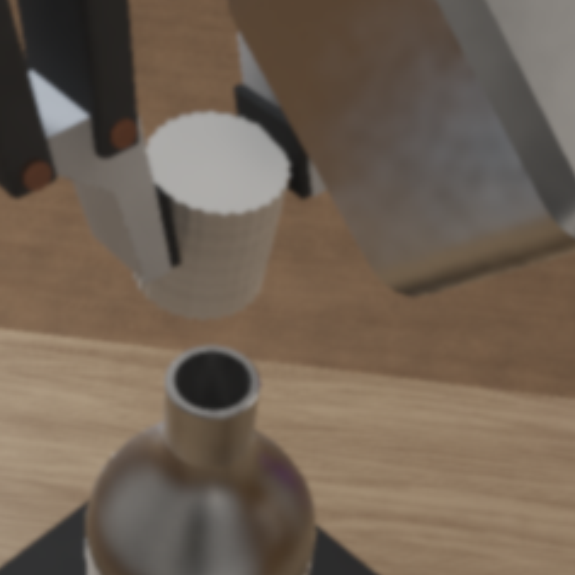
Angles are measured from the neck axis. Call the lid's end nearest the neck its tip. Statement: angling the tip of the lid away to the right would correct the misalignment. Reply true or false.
true
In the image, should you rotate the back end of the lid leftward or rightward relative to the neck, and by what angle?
Leftward, 5°
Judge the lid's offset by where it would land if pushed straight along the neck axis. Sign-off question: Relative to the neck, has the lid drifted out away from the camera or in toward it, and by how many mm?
In toward the camera, 3.8 mm
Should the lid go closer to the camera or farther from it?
Farther
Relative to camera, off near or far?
Near
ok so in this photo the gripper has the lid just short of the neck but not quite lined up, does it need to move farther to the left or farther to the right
farther to the right
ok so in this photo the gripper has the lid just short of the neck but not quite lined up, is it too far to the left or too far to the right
too far to the left
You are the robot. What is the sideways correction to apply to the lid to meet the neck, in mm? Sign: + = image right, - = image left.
+4.6 mm
